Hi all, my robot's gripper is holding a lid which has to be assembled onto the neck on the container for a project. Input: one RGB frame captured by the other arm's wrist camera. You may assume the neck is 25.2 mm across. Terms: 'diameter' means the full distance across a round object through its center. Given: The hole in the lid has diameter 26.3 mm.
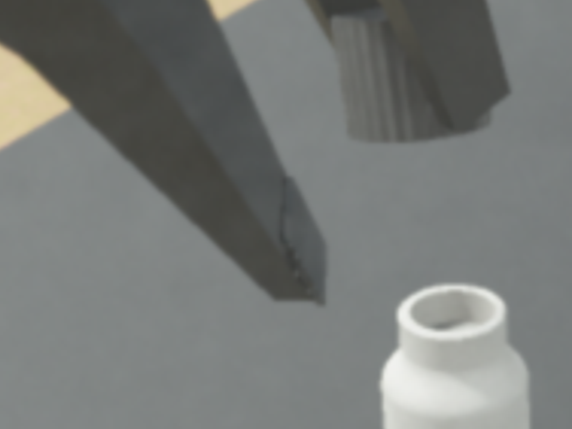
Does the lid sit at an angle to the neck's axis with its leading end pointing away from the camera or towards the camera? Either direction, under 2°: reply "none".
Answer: Towards
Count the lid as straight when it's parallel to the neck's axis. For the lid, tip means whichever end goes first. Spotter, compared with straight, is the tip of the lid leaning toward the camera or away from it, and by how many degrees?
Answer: Toward the camera, 12°
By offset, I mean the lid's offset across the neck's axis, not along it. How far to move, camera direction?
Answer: 3.5 mm toward the camera.
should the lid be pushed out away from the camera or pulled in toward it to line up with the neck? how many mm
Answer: pulled in toward the camera, 3.5 mm
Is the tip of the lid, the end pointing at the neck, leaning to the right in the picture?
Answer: Yes
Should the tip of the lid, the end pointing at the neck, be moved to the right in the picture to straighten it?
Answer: No
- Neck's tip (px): x=452, y=310
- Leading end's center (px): x=420, y=128
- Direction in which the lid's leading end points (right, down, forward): [0.08, 0.93, 0.36]
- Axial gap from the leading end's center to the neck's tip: 44.3 mm
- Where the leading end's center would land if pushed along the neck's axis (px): x=430, y=304
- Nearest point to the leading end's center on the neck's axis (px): x=444, y=133
